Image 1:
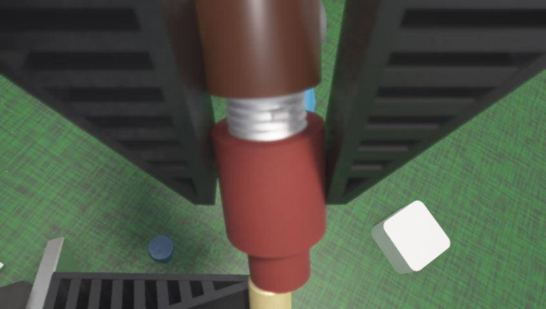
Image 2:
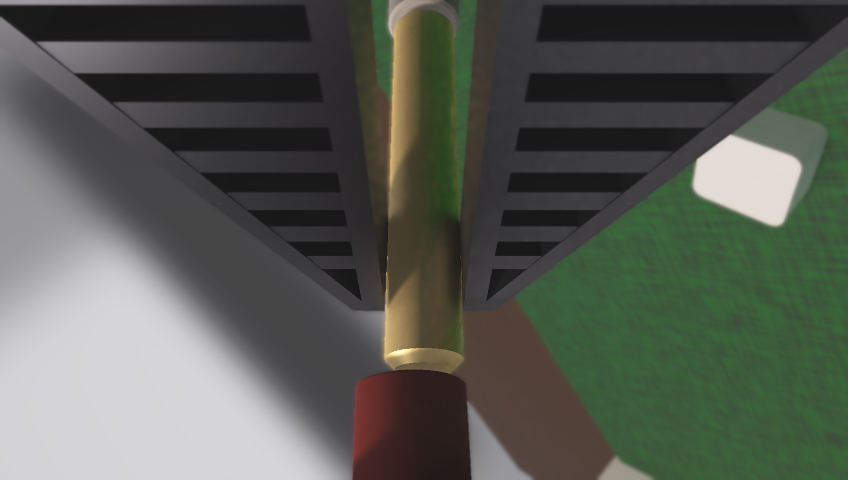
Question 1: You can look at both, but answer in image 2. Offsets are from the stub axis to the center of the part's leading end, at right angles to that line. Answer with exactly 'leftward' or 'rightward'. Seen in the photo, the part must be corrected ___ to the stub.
rightward
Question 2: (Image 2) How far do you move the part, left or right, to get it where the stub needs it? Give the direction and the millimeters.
1.8 mm right
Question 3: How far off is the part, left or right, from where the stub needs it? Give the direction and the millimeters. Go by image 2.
1.8 mm left
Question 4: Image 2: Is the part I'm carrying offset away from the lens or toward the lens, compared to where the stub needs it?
It's offset away from the lens.
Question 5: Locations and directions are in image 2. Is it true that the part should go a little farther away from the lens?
No
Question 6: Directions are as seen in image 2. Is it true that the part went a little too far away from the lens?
Yes
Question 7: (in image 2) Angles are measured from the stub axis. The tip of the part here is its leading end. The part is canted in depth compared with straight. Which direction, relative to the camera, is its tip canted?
Away from the camera
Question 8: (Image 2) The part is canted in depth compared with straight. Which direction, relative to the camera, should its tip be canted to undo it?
Toward the camera
